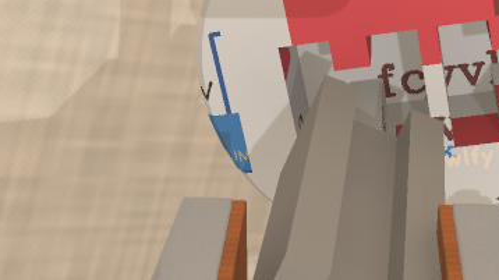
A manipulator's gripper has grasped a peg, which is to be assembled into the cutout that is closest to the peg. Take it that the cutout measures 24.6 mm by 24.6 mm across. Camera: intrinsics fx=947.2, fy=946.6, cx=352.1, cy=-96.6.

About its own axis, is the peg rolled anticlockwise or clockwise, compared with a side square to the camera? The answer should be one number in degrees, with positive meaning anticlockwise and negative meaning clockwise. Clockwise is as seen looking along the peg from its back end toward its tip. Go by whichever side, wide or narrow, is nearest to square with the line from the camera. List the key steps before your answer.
Across its tip, its midline runs from (302, 125) to (418, 171)
Square to the camera, that would run from (298, 139) to (422, 157)
So it's rolled about 16° clockwise
Answer: -16

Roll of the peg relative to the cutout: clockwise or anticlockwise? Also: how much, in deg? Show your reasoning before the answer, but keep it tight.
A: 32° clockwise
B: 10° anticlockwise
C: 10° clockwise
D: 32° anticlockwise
Across its tip, its midline runs from (302, 125) to (418, 171)
Matched to the cutout, that would run from (299, 154) to (422, 142)
So it's rolled about 32° clockwise
Answer: A

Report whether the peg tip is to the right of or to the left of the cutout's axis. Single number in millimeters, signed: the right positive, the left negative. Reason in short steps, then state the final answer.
Tip at (360, 148), cutout at (358, 99)
Gap along the axis ≈ 8.8 mm
Pushed straight in, it lands at (361, 120)
Its miss has a component of 4.6 px to the right
Scale that way ≈ 5.57 px/mm
Offset = 4.6 / 5.57 = 0.8 mm
Answer: 0.8

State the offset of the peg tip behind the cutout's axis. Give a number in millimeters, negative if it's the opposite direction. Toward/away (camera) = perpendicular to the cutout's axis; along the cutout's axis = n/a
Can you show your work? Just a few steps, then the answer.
Tip at (360, 148), cutout at (358, 99)
Gap along the axis ≈ 8.8 mm
Pushed straight in, it lands at (361, 120)
Its miss has a component of 20.5 px away from the viewer
Scale that way ≈ 4.86 px/mm
Offset = 20.5 / 4.86 = 4.2 mm
Answer: 4.2

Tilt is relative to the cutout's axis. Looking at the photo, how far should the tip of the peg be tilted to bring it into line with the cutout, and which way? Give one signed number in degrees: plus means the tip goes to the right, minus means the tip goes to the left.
-3°

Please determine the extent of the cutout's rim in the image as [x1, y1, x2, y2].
[280, 31, 433, 163]

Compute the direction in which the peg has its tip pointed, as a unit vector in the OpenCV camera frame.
[0.08, -0.33, 0.94]

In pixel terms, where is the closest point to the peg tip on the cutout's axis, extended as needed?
(356, 126)
